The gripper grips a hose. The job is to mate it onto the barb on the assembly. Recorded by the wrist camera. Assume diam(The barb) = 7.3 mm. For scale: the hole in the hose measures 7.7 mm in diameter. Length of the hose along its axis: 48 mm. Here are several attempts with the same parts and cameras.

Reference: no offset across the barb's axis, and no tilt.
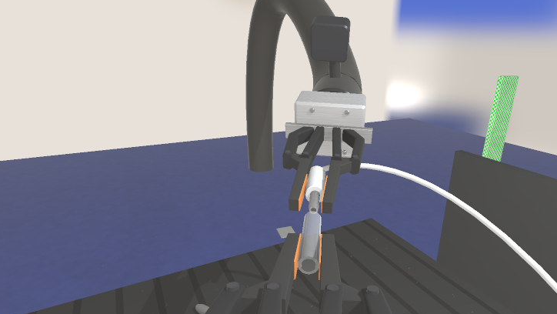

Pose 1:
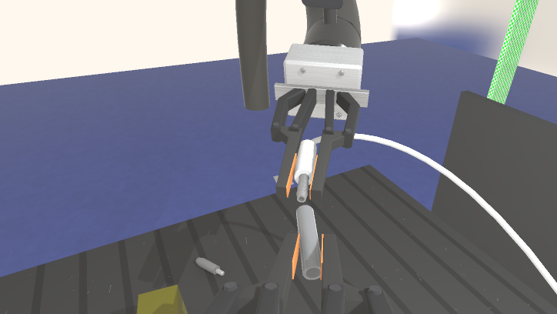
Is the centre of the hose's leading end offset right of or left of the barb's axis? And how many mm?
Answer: Right, 2.9 mm
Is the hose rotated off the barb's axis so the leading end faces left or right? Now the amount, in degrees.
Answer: Left, 9 degrees
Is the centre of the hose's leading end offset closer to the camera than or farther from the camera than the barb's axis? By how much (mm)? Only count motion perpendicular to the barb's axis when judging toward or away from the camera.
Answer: Farther, 2.3 mm
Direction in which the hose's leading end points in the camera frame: [-0.15, -0.58, 0.80]

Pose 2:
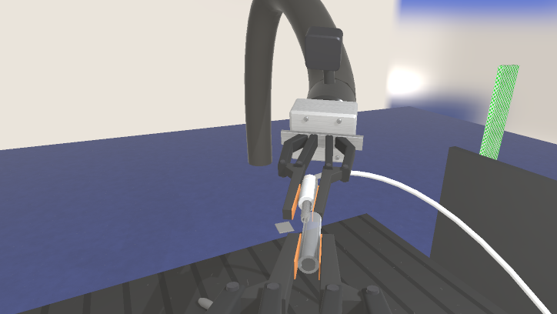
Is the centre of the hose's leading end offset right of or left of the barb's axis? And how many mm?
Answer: Right, 5.3 mm
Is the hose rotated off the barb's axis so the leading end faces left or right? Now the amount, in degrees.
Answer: 0 degrees
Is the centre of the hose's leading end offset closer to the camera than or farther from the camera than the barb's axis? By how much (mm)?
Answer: Closer, 17.9 mm
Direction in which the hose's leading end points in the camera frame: [0.00, -0.38, 0.92]

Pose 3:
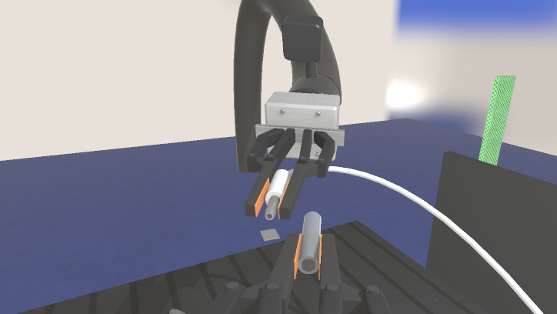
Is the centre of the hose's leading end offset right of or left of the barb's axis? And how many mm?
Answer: Right, 27.0 mm
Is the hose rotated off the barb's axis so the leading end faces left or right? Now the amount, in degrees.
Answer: 0 degrees
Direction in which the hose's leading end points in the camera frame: [0.00, -0.39, 0.92]

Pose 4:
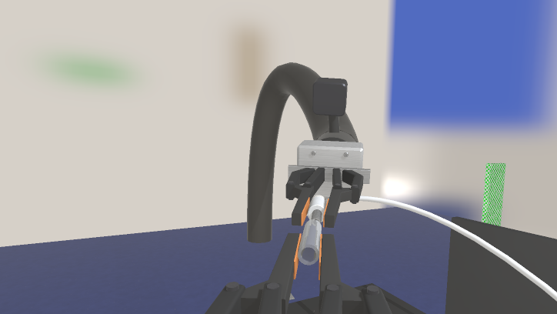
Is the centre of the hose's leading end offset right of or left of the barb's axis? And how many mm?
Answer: Left, 1.4 mm
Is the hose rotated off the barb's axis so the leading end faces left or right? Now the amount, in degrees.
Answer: Right, 1 degree
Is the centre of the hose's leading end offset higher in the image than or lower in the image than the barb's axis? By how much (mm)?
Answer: Lower, 0.1 mm
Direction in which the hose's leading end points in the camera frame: [0.00, -0.16, 0.99]

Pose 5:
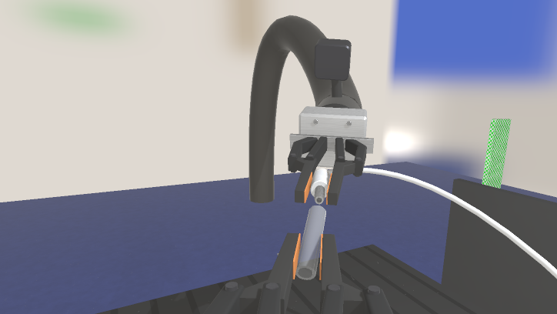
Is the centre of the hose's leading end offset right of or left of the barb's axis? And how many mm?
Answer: Left, 0.3 mm
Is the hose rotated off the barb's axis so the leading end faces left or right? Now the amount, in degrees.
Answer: Right, 4 degrees
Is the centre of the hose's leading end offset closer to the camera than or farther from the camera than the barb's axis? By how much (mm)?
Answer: Farther, 1.5 mm
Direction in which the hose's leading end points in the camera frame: [0.10, -0.58, 0.81]

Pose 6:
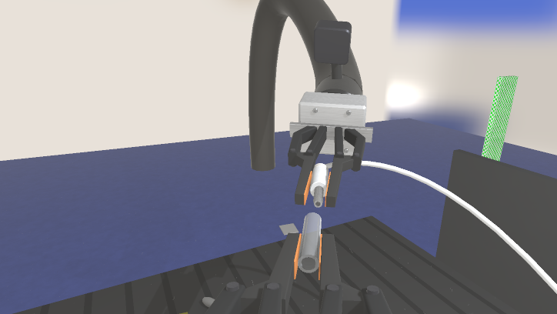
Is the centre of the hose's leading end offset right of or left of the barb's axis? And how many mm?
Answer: Left, 2.6 mm
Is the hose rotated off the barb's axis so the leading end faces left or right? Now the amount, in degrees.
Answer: 0 degrees
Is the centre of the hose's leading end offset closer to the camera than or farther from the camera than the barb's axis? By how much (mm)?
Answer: Closer, 2.1 mm
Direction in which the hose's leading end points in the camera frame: [0.00, -0.36, 0.93]

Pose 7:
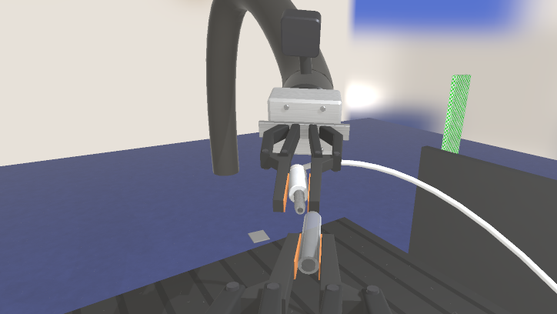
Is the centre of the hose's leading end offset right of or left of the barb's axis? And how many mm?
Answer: Right, 7.2 mm
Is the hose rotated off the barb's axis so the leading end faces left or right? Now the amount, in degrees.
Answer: Right, 7 degrees
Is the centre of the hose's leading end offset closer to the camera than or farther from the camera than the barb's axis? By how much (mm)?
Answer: Farther, 6.3 mm
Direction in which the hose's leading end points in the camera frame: [0.00, -0.40, 0.92]
